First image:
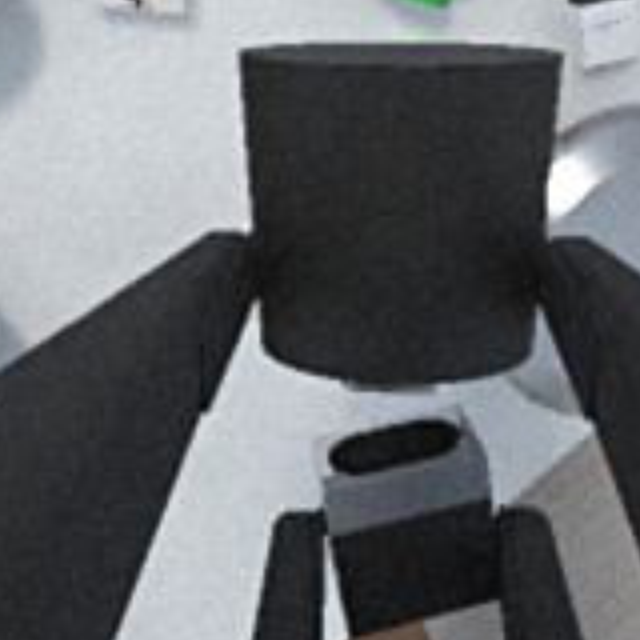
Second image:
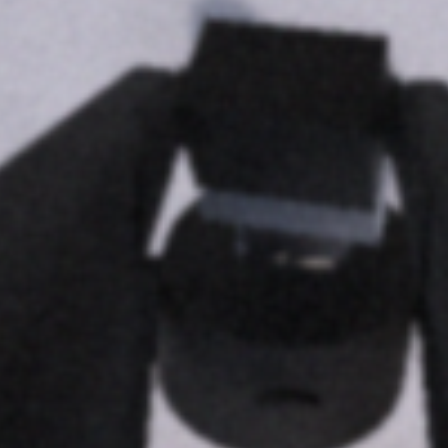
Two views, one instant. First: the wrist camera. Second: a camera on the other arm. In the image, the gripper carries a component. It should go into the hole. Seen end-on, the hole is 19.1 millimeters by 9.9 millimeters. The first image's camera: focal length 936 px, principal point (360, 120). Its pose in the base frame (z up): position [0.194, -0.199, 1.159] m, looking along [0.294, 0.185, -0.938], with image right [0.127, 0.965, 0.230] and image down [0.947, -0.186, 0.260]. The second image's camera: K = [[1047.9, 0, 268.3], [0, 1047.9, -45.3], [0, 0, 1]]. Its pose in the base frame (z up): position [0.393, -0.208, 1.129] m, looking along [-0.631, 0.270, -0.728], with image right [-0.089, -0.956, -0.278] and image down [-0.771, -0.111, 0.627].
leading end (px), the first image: (396, 381)
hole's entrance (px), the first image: (395, 445)
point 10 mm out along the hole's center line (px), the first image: (385, 383)
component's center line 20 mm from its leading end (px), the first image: (397, 245)
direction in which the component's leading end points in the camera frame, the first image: [0.00, 0.99, 0.17]
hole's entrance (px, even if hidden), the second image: (300, 184)
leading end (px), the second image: (295, 235)
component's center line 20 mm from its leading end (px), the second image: (288, 298)
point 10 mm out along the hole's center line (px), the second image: (306, 225)
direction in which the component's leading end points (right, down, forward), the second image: [0.03, -0.68, -0.73]
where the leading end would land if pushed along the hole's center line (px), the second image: (288, 192)
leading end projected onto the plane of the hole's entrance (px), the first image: (406, 448)

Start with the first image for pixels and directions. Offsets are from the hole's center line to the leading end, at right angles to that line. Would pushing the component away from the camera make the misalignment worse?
No

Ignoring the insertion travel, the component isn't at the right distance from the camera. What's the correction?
Move it farther from the camera.

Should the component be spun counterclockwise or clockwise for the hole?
Counterclockwise

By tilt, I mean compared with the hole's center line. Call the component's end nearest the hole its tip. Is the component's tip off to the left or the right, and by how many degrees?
The left, 9°

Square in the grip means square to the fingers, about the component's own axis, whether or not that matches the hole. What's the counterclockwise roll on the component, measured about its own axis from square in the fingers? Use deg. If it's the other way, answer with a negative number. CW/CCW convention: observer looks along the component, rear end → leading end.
0

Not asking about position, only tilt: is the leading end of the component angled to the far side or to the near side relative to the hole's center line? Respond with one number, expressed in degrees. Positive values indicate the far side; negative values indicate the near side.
-3

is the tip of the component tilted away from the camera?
no
